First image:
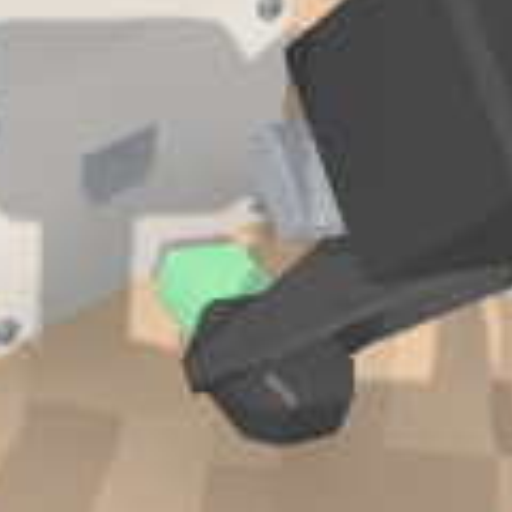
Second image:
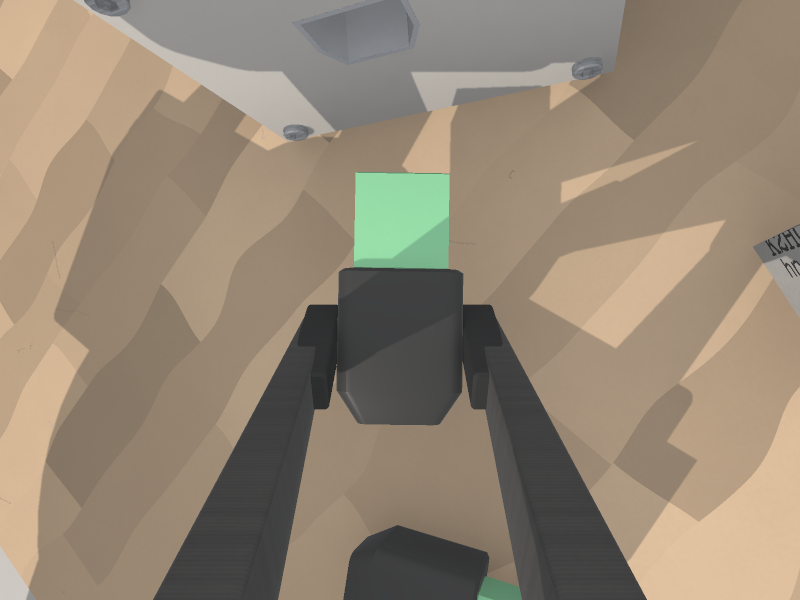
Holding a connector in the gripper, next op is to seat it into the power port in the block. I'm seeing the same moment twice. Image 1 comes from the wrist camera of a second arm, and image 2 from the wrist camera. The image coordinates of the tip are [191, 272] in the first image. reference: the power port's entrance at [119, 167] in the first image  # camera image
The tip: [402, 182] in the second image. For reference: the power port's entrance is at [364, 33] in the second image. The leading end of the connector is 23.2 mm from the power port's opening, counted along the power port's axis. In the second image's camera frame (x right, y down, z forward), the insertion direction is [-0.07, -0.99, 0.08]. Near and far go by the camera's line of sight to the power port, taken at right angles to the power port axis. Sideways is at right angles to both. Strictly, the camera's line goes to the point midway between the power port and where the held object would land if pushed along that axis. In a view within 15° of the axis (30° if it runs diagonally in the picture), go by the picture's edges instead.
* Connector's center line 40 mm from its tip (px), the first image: [301, 402]
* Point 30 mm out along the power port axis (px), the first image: [207, 249]
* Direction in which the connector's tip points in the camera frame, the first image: [-0.57, -0.63, 0.53]
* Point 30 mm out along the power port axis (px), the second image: [375, 203]
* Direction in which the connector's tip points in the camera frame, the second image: [0.02, -1.00, 0.04]
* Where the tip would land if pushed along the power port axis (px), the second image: [393, 66]
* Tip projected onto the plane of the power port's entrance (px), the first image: [126, 209]
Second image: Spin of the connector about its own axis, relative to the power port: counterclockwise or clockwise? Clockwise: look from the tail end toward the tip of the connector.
Clockwise
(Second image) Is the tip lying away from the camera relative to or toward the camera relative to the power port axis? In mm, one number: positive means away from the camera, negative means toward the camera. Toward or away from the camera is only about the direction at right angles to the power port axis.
+11.1
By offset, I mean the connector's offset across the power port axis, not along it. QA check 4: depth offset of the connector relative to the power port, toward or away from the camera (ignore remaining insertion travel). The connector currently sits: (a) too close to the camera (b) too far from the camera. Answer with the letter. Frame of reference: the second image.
b
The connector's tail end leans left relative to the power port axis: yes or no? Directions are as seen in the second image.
Yes
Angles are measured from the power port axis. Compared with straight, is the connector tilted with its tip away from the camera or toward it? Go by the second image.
It's tilted with its tip toward the camera.
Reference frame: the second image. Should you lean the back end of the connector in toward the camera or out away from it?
toward
